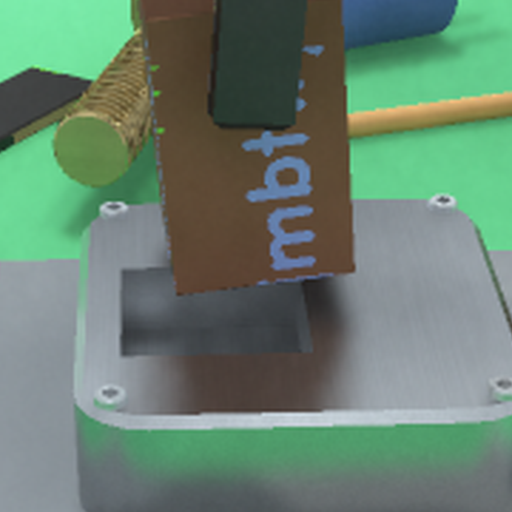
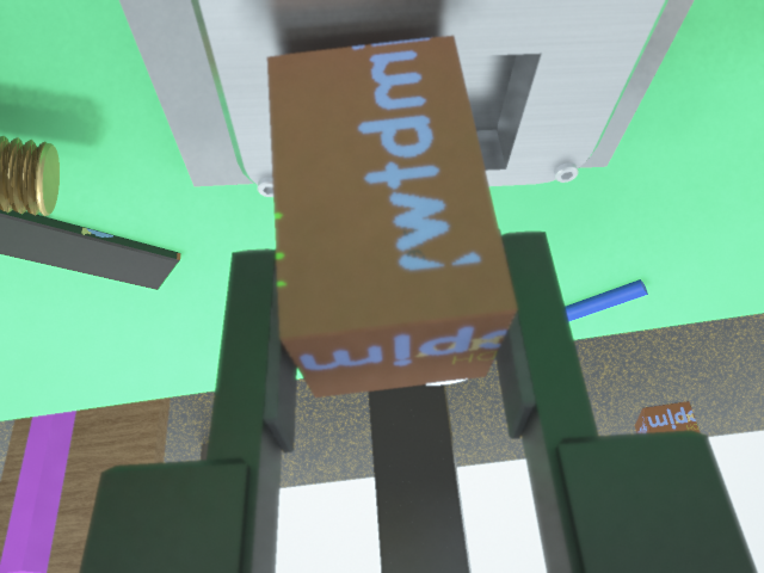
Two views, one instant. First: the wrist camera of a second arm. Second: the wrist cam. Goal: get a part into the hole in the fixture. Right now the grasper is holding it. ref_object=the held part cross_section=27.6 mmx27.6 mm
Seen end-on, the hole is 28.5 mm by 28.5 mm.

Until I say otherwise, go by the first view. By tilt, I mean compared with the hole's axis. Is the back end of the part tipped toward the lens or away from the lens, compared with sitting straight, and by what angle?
Toward the lens, 2°
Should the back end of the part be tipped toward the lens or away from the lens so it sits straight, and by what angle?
Away from the lens, 2°
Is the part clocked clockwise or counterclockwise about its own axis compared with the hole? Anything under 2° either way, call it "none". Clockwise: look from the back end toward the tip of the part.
counterclockwise
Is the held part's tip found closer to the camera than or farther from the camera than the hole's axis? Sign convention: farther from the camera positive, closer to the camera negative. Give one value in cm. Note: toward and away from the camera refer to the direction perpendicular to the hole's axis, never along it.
1.52
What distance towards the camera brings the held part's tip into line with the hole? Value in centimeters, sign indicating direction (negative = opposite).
1.52
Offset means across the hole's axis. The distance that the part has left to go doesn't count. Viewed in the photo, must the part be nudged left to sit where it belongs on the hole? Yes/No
Yes
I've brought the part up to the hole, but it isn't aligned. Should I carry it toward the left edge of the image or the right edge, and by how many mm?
The left edge, 6.5 mm
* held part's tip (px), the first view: (255, 243)
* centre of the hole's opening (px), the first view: (213, 308)
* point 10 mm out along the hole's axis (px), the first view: (212, 249)
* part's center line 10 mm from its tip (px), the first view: (250, 186)
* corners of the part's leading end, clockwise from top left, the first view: (162, 214), (327, 193), (355, 273), (176, 296)
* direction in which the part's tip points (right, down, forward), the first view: [0.09, 0.81, 0.58]
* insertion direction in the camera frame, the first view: [0.01, 0.84, 0.55]
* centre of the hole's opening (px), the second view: (445, 121)
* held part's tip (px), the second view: (366, 109)
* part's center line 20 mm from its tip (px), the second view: (379, 209)
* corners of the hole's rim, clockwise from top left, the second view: (368, 59), (541, 53), (506, 169), (368, 176)
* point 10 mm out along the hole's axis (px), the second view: (453, 162)
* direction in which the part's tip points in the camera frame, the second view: [-0.12, -0.90, 0.42]
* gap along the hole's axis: 0.37 cm
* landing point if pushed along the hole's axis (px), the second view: (364, 93)
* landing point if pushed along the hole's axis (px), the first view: (254, 263)
